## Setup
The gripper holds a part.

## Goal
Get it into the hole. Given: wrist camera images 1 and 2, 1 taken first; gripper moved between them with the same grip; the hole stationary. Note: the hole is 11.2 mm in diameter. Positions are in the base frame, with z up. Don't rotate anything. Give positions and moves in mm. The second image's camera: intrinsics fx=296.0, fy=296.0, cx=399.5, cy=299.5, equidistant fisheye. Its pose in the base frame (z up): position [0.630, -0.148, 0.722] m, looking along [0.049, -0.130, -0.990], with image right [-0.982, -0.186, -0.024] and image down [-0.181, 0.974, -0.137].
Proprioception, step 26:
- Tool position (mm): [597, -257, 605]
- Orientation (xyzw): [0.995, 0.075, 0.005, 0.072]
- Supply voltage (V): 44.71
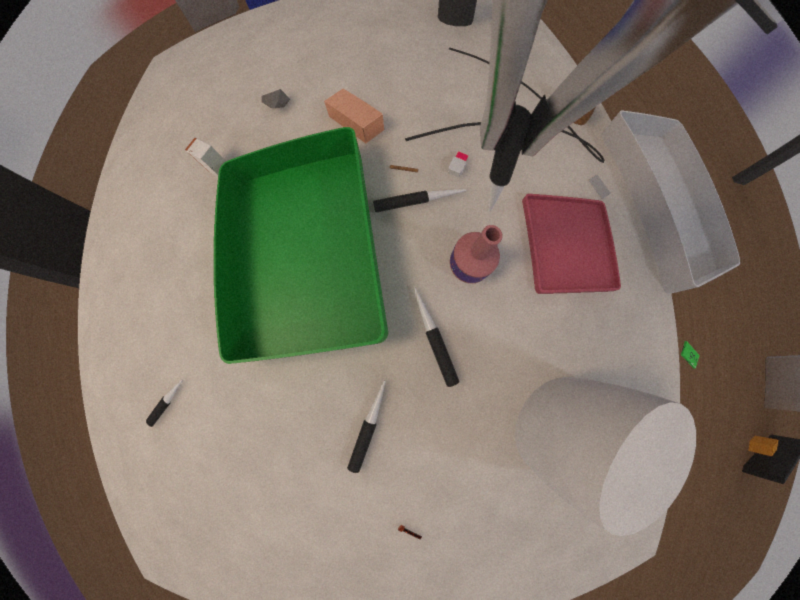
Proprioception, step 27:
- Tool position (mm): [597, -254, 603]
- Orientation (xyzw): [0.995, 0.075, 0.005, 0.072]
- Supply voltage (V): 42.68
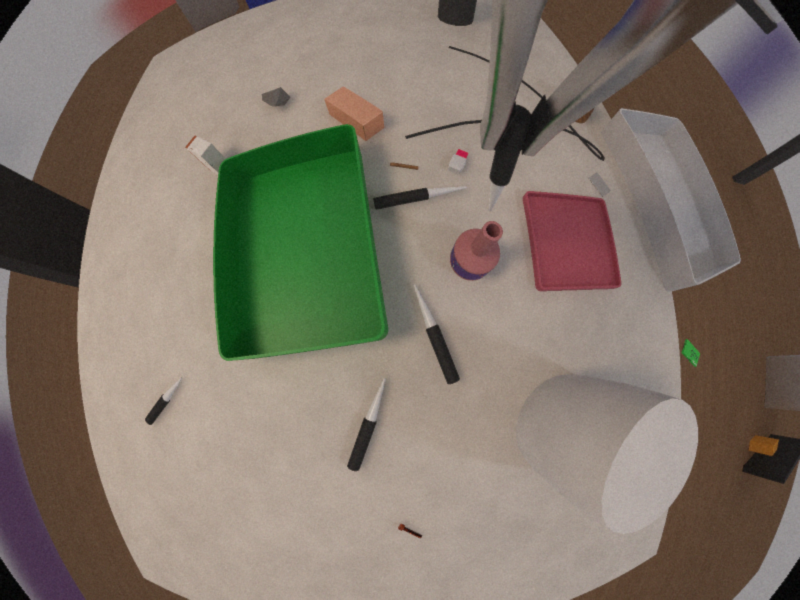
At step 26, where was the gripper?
[597, -257, 605]
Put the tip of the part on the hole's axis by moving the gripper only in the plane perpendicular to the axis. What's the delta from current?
[-5, 13, 0]
